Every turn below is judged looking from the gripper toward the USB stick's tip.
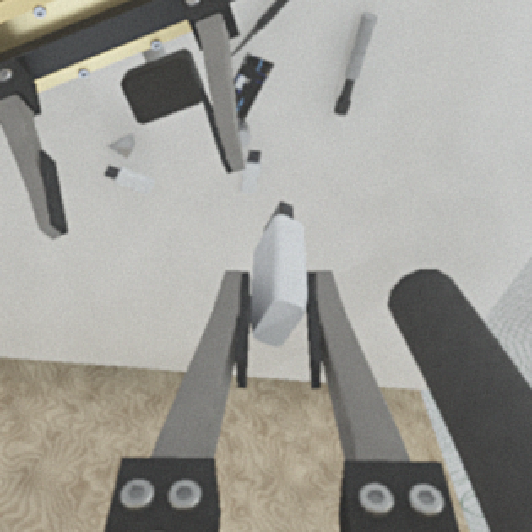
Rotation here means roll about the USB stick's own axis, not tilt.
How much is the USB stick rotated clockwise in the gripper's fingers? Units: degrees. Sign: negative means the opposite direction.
27
